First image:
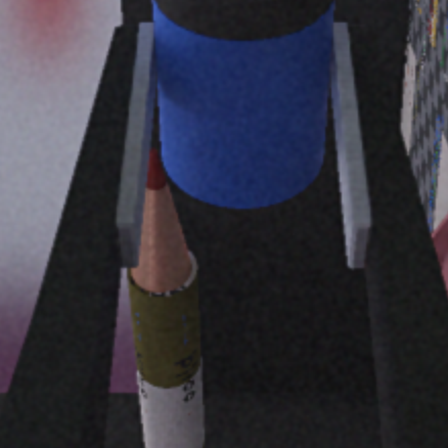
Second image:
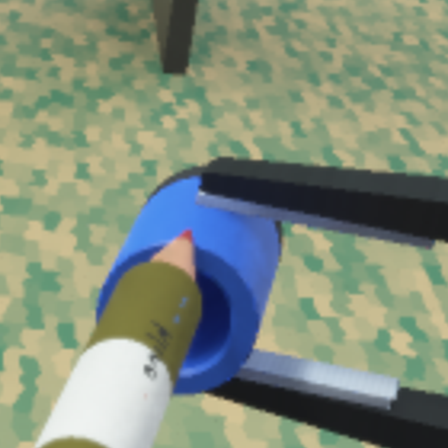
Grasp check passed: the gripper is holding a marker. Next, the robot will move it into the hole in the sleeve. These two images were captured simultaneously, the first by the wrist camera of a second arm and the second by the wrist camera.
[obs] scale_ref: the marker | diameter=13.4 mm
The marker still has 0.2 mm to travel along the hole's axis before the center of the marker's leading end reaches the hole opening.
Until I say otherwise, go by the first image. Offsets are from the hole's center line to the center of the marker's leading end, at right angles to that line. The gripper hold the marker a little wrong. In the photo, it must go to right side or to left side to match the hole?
Right side
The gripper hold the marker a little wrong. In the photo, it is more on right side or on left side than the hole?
Left side
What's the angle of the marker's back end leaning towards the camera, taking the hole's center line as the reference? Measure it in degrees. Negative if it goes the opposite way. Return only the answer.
0
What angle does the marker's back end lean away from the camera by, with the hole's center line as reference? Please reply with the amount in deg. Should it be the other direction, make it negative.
0
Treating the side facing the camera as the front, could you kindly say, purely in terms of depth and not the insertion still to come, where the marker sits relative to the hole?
Behind it
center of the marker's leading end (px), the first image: (153, 150)
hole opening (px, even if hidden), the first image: (242, 151)
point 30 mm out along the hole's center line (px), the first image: (242, 268)
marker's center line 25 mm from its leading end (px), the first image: (160, 249)
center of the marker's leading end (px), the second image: (188, 233)
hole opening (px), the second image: (176, 321)
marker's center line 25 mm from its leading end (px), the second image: (163, 290)
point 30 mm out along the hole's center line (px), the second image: (145, 396)
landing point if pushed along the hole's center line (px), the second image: (188, 232)
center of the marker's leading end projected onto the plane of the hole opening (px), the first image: (153, 150)
